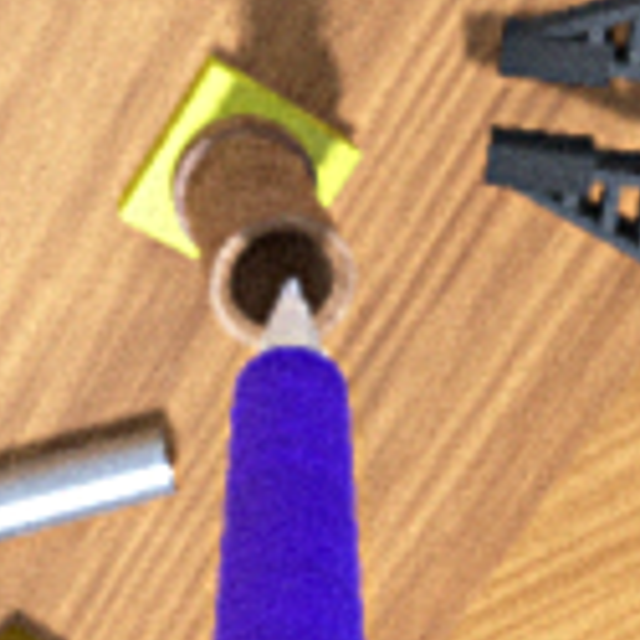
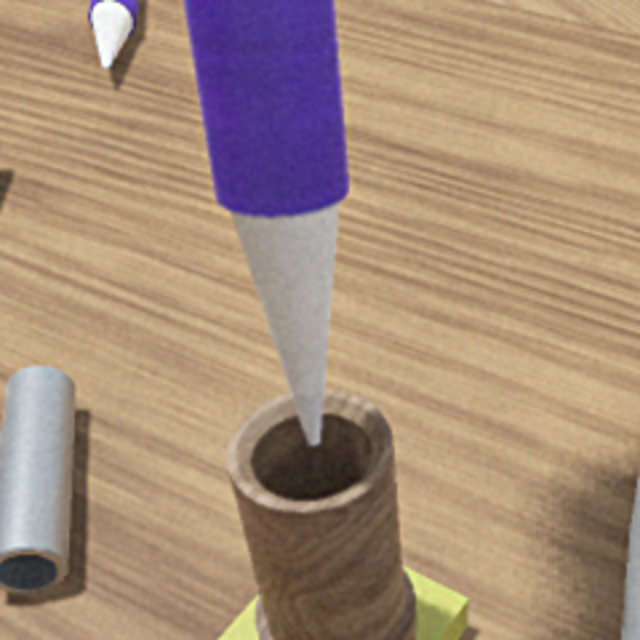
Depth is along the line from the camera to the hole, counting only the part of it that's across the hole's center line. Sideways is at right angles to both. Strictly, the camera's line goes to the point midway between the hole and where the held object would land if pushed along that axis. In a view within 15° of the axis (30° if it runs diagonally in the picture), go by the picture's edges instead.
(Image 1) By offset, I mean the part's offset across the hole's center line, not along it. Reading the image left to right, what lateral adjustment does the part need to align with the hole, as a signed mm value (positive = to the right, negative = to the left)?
-1.1 mm
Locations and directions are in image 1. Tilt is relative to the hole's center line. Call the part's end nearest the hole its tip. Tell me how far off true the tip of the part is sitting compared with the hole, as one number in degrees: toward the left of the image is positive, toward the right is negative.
-10°
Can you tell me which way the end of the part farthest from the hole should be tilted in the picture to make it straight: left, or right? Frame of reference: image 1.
Right
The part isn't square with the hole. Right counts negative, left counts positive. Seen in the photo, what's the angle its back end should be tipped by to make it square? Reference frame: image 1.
-10°
